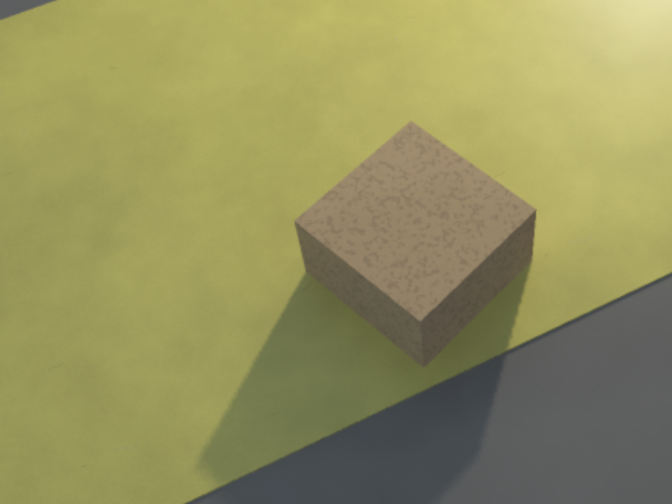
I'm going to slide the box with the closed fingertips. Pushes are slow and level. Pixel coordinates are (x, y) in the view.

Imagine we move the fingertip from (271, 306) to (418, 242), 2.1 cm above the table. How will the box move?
It slides along with almost no turn.

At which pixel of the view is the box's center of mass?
(417, 241)

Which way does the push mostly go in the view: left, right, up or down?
right
